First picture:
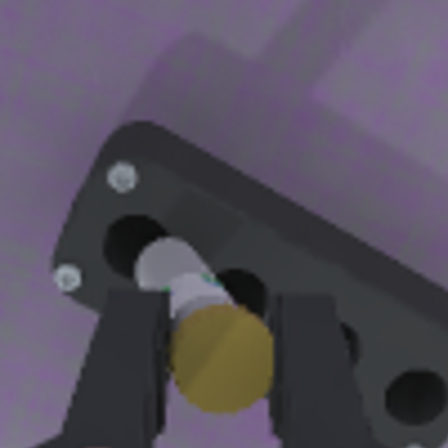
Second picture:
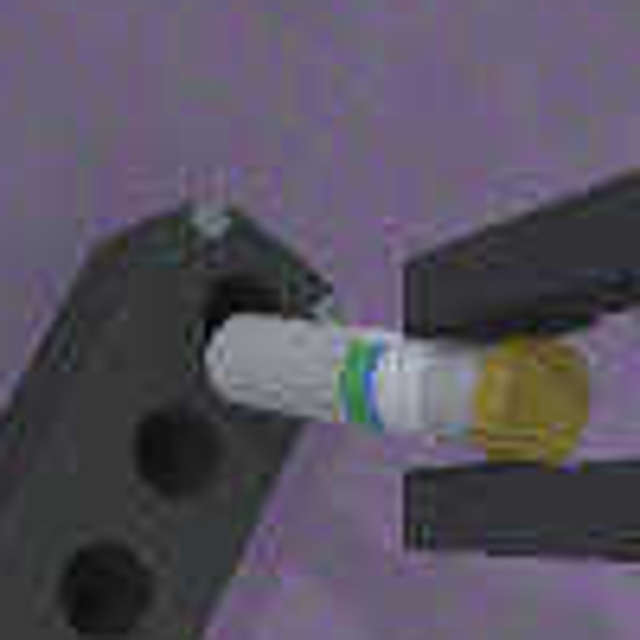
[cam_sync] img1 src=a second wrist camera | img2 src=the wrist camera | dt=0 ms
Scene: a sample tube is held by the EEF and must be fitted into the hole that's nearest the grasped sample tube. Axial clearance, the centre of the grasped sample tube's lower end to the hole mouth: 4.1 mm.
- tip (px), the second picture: (240, 358)
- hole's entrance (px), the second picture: (244, 320)
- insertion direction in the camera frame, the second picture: [-0.58, 0.00, 0.82]
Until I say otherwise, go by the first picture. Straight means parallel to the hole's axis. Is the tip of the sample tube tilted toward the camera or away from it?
away
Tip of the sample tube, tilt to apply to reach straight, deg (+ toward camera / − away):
10.7°
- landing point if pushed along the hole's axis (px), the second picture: (227, 362)
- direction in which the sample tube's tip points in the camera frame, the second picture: [-0.68, -0.20, 0.70]
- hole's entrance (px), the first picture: (137, 247)
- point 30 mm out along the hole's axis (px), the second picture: (349, 291)
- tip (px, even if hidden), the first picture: (167, 269)
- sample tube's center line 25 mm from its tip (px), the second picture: (346, 375)
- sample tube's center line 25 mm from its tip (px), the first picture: (186, 300)
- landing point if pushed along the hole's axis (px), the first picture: (168, 262)
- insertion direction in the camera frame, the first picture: [0.01, -0.50, 0.87]
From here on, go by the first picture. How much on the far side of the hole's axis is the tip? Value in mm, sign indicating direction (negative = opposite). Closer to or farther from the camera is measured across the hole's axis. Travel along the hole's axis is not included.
2.0
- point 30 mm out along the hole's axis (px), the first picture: (125, 305)
